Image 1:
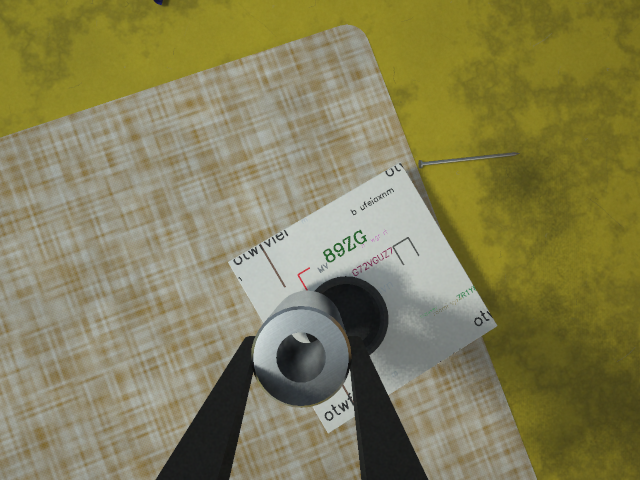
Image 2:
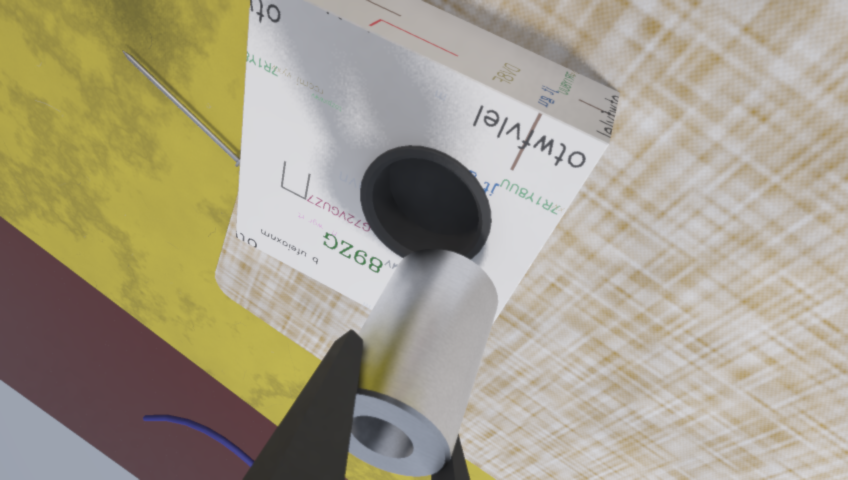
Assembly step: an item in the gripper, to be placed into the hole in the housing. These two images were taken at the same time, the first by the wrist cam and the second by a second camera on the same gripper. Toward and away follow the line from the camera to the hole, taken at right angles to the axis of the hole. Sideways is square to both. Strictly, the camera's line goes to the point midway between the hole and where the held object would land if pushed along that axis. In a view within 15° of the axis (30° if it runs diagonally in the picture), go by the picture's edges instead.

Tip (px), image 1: [306, 325]
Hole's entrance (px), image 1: [346, 319]
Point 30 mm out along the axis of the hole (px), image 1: [354, 330]
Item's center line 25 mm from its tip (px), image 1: [304, 337]
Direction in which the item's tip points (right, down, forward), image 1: [0.00, 0.04, 1.00]
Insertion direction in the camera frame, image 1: [-0.06, 0.05, 1.00]
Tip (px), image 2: [444, 291]
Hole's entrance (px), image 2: [422, 212]
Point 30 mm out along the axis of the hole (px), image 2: [386, 262]
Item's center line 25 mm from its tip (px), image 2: [420, 346]
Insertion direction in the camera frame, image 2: [0.36, -0.55, 0.75]
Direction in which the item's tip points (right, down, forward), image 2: [0.33, -0.59, 0.74]
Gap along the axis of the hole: 17.9 mm
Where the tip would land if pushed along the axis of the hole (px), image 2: [460, 261]
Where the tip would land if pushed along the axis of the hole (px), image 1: [306, 319]
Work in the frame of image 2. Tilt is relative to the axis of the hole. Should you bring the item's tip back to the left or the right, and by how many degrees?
The right, 3°
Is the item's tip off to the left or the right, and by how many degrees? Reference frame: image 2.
The left, 3°
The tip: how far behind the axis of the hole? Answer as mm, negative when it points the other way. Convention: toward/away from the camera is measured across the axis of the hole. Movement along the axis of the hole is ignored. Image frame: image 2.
10.0
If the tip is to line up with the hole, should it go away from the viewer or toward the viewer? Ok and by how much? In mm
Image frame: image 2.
10.0 mm toward
